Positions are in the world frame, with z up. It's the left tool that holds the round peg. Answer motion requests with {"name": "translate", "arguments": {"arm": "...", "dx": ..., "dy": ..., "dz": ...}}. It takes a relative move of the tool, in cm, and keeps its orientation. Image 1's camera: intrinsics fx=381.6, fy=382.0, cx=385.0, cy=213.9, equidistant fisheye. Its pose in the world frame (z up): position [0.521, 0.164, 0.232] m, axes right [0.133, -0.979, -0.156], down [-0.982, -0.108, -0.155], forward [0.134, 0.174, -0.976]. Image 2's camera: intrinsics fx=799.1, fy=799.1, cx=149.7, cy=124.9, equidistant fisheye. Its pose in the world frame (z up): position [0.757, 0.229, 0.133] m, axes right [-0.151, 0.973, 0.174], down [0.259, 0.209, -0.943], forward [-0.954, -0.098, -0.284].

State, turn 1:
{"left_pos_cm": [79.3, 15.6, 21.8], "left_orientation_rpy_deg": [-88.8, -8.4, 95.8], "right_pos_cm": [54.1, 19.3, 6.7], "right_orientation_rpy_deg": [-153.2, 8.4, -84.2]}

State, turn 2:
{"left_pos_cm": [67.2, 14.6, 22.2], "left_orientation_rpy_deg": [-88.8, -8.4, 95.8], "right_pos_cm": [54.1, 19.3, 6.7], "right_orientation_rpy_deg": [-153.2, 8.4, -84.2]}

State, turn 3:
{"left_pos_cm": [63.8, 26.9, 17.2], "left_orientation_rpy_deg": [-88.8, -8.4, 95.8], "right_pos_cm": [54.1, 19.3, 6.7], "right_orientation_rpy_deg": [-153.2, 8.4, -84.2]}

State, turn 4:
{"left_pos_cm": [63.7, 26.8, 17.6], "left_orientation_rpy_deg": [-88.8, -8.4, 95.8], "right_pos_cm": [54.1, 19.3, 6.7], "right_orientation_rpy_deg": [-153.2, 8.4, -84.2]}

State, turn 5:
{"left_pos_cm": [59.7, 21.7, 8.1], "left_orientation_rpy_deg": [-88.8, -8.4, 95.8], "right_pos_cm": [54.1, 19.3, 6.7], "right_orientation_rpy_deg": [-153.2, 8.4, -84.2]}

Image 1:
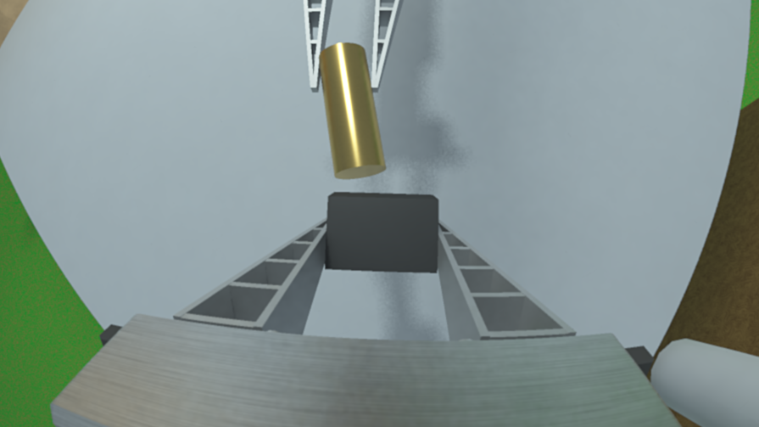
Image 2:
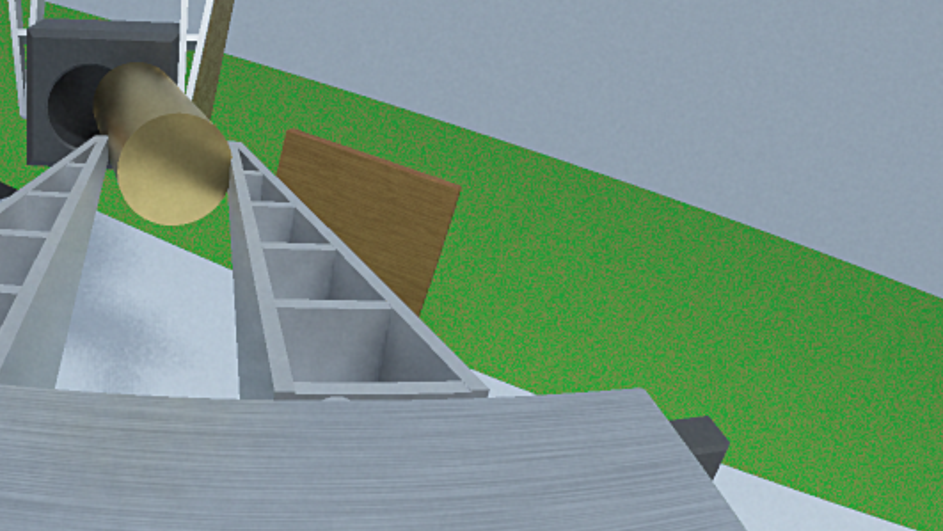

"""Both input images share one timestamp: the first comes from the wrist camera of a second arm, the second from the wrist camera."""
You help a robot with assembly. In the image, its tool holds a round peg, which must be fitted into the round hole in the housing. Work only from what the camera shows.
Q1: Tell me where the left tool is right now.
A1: [59.7, 21.7, 8.1]

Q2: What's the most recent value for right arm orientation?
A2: [-153.2, 8.4, -84.2]

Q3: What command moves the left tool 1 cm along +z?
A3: {"name": "translate", "arguments": {"arm": "left", "dx": 0.0, "dy": 0.0, "dz": 1.0}}

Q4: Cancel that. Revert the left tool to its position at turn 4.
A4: {"name": "translate", "arguments": {"arm": "left", "dx": 4.0, "dy": 5.1, "dz": 9.5}}
